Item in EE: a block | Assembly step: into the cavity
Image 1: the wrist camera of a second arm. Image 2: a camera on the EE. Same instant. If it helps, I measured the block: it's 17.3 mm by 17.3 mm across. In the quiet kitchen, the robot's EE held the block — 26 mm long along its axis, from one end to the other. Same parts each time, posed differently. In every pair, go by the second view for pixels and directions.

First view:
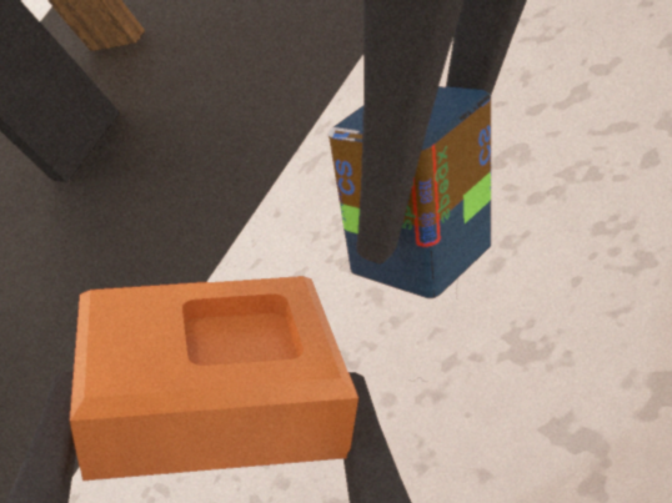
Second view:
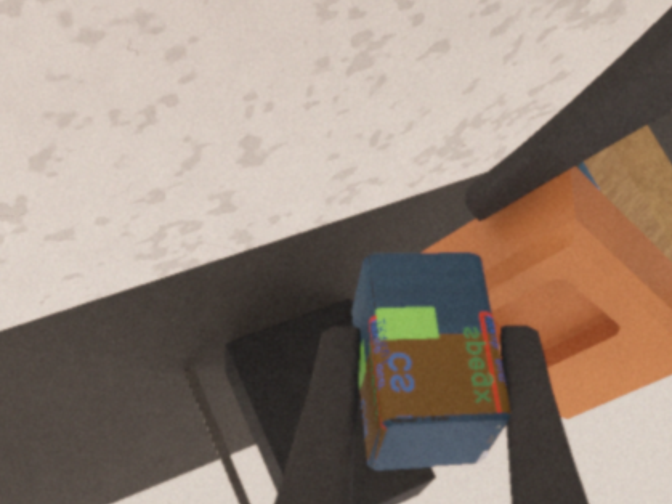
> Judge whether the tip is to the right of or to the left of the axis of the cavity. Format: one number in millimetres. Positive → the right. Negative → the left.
-21.5
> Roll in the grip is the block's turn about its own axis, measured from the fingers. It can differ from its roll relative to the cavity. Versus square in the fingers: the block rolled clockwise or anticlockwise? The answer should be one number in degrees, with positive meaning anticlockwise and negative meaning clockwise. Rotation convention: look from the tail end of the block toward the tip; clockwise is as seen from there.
-11.2
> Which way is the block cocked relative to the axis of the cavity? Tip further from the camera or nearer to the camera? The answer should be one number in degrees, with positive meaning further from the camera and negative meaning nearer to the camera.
-11.0
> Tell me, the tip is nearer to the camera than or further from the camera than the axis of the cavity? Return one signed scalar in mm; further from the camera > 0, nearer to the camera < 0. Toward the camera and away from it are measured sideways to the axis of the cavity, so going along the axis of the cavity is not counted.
-21.7
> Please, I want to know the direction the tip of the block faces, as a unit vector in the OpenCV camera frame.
[-0.14, -0.86, 0.48]
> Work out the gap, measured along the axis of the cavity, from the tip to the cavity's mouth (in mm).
9.2 mm

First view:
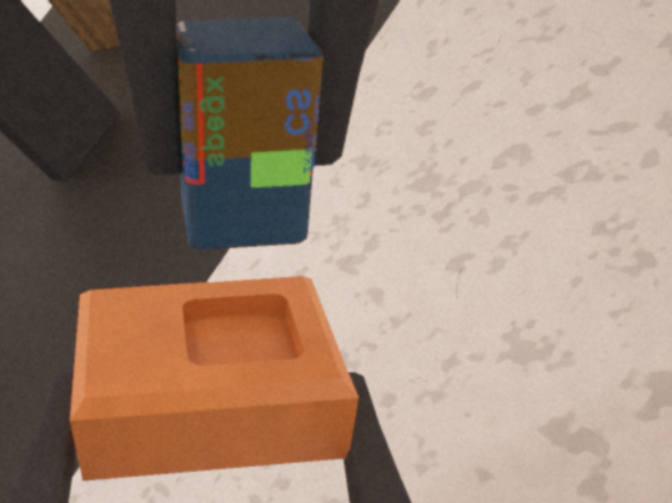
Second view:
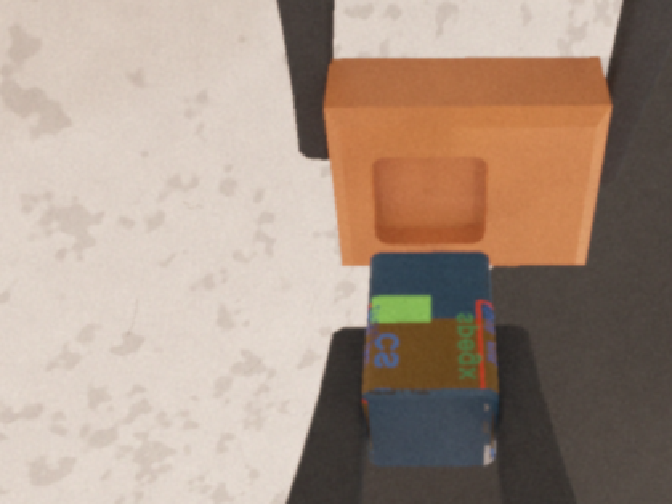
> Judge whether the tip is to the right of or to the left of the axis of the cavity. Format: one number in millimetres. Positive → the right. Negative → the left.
0.0
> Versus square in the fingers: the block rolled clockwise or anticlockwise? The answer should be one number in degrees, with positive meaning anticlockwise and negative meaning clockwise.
0.0
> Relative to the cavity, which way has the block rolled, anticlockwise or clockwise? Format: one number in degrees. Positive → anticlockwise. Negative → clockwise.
0.0
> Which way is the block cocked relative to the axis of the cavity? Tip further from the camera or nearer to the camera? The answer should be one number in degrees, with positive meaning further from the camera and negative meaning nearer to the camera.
0.0
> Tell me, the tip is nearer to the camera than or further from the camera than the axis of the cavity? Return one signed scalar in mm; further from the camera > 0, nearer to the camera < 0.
0.0
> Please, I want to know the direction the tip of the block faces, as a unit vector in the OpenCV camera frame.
[-0.01, -0.74, 0.67]
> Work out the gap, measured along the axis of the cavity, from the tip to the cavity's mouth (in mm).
20.0 mm
